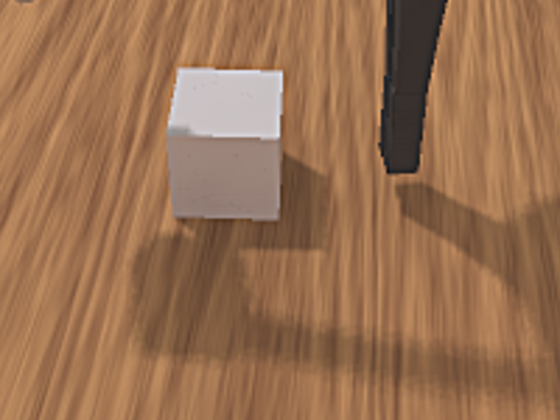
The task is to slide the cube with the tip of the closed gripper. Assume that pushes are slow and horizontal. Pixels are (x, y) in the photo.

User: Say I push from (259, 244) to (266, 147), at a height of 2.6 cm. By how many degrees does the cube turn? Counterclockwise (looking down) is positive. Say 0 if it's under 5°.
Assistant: 20

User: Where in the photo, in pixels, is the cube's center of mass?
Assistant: (228, 143)
